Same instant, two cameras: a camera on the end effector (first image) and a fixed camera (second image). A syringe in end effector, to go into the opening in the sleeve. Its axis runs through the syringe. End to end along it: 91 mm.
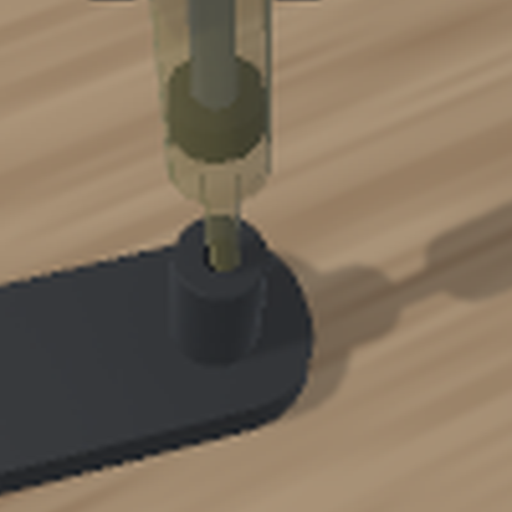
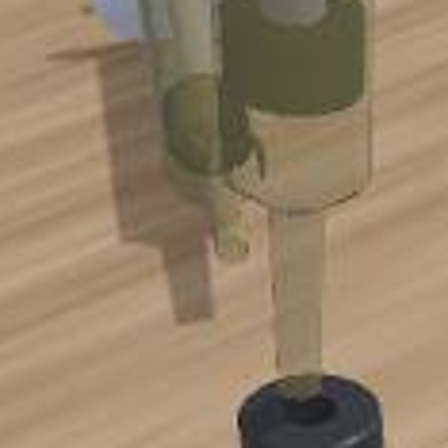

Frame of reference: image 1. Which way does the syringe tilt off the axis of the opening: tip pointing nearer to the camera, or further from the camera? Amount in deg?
nearer, 4°
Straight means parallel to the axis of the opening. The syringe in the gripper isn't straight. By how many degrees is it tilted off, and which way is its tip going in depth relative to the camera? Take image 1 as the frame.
4°, tip toward the camera
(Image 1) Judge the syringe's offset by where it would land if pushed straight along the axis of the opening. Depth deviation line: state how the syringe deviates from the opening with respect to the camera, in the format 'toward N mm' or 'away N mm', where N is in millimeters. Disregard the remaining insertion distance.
toward 1.4 mm
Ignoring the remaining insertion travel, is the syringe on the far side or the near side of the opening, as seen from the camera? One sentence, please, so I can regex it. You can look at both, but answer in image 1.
It is on the near side.
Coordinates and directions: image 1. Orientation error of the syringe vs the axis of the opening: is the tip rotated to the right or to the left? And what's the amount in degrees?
right, 4°
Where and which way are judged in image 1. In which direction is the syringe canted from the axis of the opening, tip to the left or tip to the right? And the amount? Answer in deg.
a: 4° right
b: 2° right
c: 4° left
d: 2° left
a
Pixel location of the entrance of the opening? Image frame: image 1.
x=220, y=255
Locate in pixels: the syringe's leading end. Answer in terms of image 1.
x=224, y=259
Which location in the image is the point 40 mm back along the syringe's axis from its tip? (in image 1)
x=214, y=67
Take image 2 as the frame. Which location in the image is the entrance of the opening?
x=309, y=410
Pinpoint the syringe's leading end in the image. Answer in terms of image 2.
x=299, y=387
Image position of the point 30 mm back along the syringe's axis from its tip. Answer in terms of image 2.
x=293, y=76
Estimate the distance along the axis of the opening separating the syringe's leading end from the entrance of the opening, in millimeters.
1.6 mm
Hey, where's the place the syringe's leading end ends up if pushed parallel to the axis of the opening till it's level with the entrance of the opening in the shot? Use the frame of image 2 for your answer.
x=300, y=402
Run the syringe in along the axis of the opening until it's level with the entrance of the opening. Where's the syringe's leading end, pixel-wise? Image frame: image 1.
x=224, y=265
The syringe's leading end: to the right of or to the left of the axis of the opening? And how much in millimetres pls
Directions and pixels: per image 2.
left, 0.7 mm
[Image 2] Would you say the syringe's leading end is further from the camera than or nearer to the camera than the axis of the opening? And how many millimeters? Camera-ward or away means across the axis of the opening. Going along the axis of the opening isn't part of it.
further, 1.3 mm
